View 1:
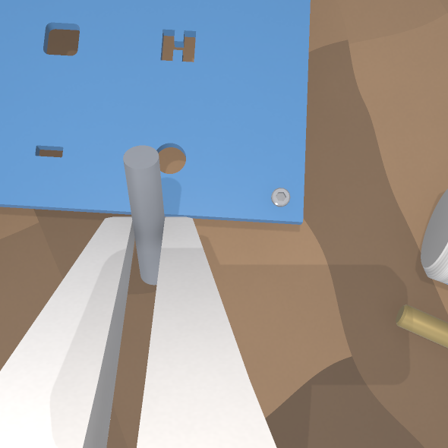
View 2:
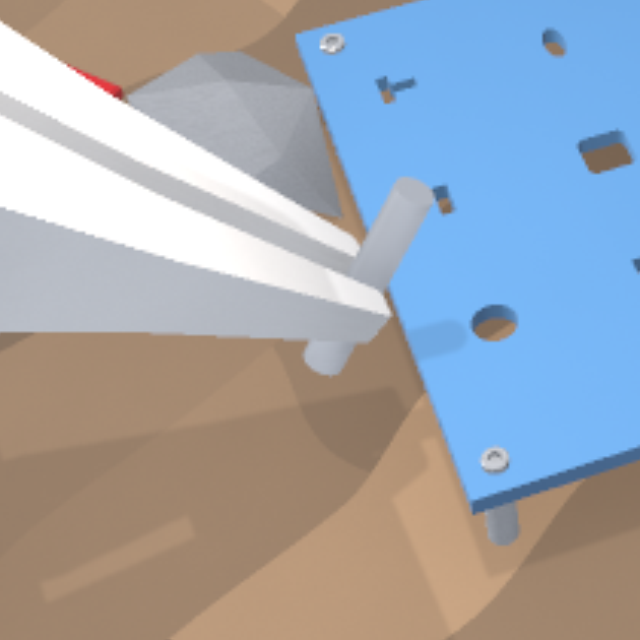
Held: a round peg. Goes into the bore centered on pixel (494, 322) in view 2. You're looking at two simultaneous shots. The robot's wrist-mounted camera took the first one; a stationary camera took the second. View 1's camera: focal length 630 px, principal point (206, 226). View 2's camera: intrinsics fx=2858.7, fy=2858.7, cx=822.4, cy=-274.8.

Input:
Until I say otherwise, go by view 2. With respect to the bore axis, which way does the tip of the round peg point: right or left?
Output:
Left

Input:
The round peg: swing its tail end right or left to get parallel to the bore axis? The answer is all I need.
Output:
Left

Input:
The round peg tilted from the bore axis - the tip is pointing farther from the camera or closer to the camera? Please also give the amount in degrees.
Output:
Closer, 8.8 degrees

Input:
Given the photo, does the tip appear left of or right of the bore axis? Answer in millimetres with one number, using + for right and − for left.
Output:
-28

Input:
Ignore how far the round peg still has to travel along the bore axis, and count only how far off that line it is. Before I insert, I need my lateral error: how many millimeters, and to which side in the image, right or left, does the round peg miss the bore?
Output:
28 mm, left

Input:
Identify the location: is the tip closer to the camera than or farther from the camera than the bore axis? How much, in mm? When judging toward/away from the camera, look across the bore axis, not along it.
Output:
Closer, 3 mm

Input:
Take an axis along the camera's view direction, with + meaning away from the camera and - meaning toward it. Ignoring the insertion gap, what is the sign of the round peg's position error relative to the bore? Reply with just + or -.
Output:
-
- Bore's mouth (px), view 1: (170, 158)
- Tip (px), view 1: (155, 273)
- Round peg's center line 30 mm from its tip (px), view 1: (143, 176)
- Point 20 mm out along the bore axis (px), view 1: (164, 130)
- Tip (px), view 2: (322, 360)
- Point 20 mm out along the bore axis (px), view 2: (484, 238)
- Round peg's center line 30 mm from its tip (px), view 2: (401, 215)
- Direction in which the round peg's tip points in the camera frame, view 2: [-0.46, 0.82, 0.33]
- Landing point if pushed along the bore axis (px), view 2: (324, 368)
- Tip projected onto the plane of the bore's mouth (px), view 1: (155, 274)

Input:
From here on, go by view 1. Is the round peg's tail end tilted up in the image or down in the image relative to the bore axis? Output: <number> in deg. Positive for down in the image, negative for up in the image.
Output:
-31.8
